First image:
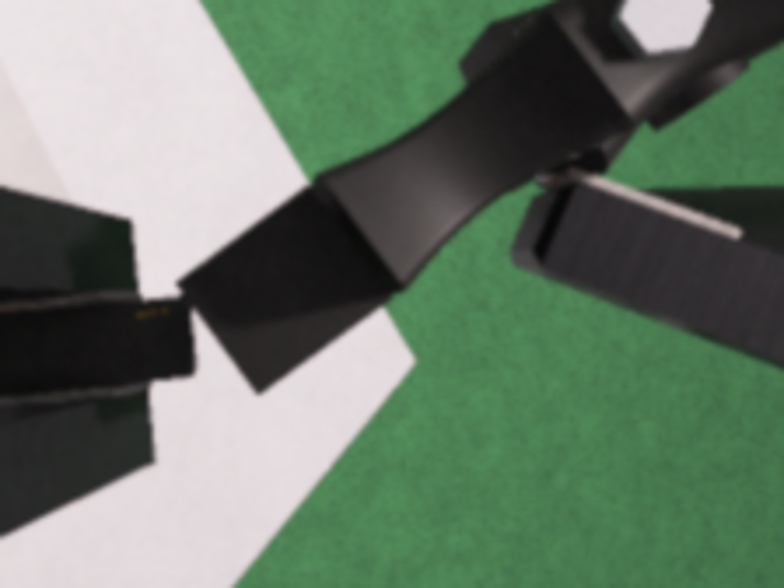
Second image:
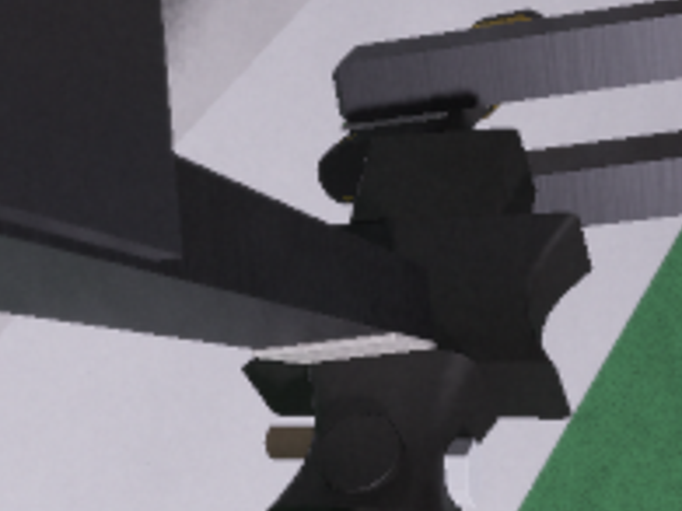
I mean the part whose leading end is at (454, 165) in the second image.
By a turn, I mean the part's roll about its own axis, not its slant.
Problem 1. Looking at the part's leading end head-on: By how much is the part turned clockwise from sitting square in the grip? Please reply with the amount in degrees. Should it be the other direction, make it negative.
-11
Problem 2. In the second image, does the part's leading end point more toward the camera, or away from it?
Away
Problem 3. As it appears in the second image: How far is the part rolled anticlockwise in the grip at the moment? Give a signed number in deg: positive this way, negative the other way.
-11
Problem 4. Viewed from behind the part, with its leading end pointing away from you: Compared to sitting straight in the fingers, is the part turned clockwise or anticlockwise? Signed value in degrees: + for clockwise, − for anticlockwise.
11
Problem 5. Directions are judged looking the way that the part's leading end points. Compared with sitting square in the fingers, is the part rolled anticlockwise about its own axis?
No
